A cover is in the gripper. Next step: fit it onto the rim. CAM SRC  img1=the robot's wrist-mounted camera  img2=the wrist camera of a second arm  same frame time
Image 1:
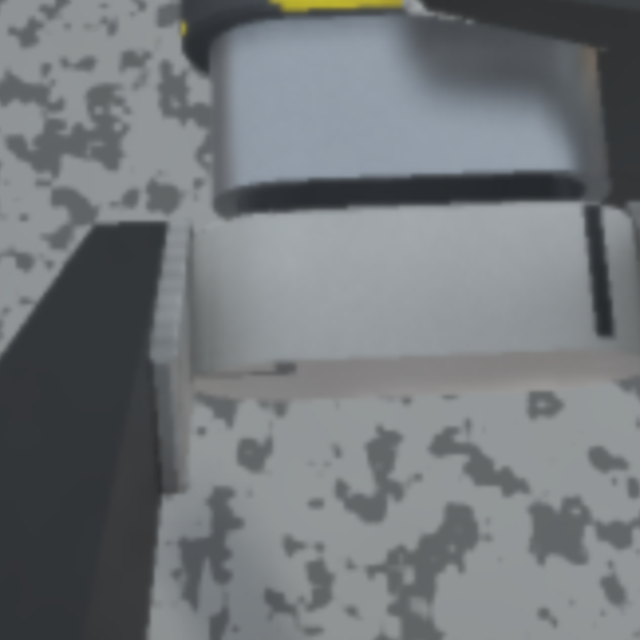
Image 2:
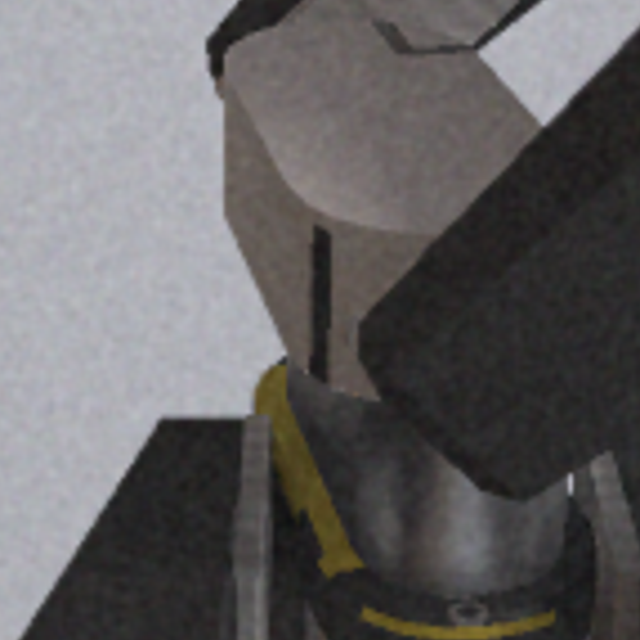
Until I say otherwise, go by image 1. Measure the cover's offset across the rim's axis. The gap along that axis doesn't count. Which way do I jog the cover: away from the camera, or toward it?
toward
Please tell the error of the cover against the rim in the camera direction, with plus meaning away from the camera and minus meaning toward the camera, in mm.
+3.2 mm
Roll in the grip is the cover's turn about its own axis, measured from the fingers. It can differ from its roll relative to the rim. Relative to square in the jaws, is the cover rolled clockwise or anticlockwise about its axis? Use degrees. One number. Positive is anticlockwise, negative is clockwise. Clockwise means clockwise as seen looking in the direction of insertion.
0
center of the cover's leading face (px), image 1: (410, 234)
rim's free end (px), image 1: (410, 200)
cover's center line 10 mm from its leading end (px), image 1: (417, 345)
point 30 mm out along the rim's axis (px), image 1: (432, 553)
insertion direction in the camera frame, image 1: [-0.03, -0.91, 0.40]
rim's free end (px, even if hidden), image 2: (423, 292)
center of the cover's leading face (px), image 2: (384, 268)
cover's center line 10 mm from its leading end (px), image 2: (388, 147)
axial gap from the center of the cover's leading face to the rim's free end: 2.4 mm
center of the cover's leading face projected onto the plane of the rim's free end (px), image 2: (383, 296)
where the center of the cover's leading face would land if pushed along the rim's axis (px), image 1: (409, 209)
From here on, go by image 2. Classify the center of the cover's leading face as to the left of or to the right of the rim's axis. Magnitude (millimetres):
left, 3.0 mm
